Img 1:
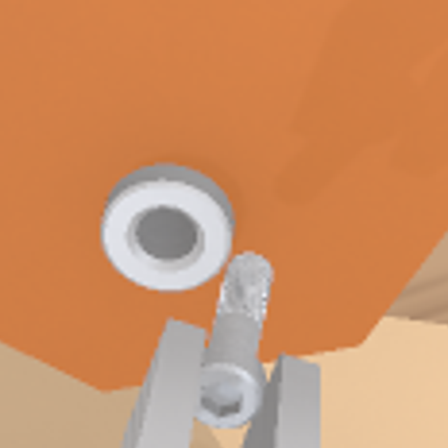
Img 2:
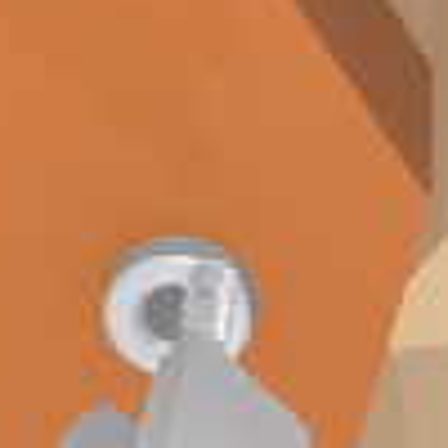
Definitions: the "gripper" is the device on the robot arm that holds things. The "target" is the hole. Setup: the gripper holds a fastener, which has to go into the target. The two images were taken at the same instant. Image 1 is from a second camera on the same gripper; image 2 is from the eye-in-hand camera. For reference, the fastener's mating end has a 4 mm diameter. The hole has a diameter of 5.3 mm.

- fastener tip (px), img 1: [250, 271]
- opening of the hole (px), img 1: [165, 239]
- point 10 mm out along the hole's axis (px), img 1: [152, 301]
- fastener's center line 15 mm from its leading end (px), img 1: [228, 370]
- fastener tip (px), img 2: [214, 280]
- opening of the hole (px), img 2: [177, 321]
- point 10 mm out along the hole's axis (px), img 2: [164, 395]
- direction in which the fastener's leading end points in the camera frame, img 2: [-0.01, -0.55, 0.83]
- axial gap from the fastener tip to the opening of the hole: 5.1 mm
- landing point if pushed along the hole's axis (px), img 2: [219, 244]
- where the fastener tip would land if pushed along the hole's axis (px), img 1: [254, 240]
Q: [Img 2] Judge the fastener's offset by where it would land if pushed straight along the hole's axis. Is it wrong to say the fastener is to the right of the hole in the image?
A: No
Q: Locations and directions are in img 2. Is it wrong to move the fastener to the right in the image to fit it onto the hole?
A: Yes
